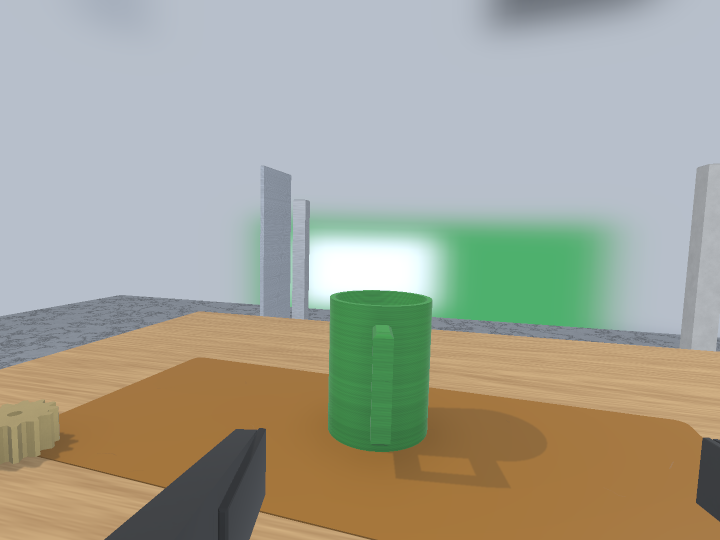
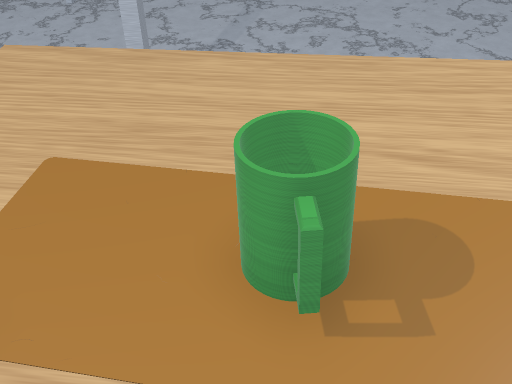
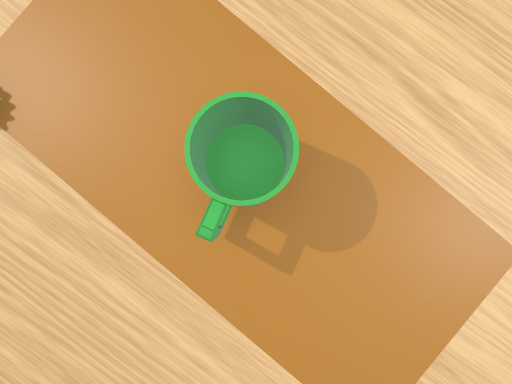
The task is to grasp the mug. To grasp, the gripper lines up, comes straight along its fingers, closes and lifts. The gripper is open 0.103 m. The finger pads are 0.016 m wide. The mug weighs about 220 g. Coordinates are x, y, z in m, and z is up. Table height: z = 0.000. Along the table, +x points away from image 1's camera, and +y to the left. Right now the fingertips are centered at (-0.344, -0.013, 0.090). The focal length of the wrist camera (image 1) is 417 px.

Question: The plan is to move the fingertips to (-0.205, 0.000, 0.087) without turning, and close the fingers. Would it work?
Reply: No.

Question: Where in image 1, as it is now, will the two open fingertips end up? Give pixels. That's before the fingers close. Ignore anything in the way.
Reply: (299, 330) and (479, 335)

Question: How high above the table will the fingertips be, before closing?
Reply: 0.087 m

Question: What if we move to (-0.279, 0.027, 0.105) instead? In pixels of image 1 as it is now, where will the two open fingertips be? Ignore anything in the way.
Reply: (200, 330) and (465, 336)
